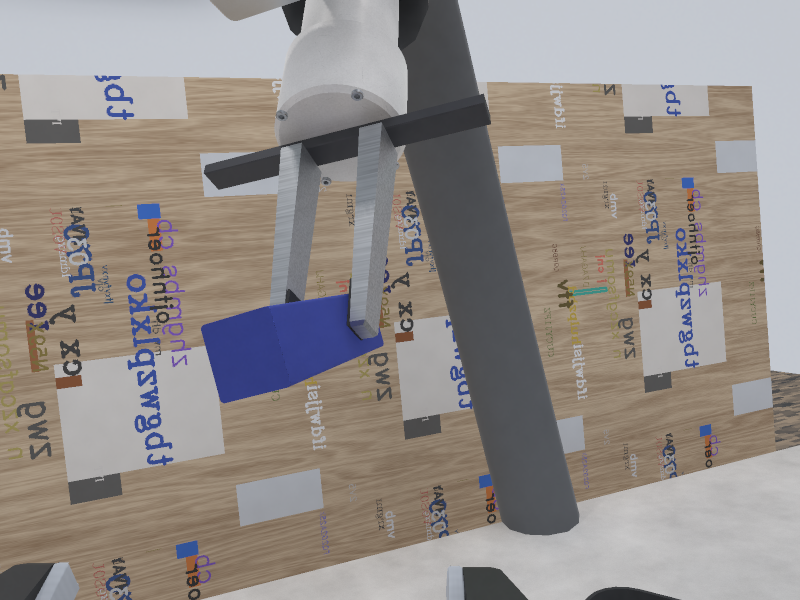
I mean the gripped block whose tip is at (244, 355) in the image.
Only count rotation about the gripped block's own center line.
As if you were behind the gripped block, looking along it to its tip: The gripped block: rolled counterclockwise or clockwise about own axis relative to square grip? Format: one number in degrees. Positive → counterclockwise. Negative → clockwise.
-6.1

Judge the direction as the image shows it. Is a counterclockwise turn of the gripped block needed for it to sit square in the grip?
No

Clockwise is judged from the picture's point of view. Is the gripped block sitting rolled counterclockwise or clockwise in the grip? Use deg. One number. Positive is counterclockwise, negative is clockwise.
6.1
